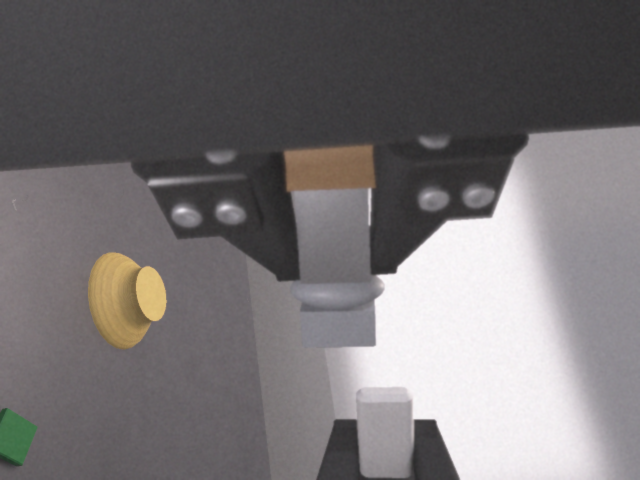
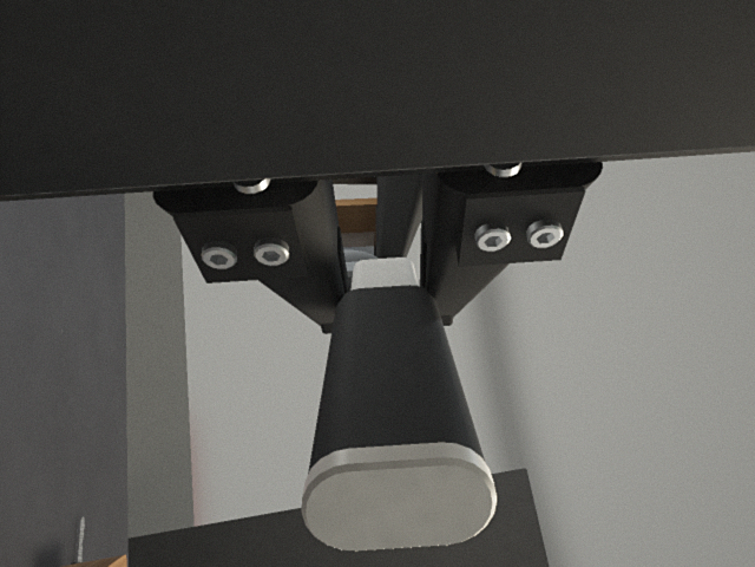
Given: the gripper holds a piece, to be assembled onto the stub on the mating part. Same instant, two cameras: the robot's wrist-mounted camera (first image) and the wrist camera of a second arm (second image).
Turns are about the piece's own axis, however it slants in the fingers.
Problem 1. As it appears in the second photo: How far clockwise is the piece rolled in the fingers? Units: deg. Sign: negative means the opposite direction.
-3
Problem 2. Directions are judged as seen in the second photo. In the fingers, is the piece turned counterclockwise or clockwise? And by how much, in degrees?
counterclockwise, 3°
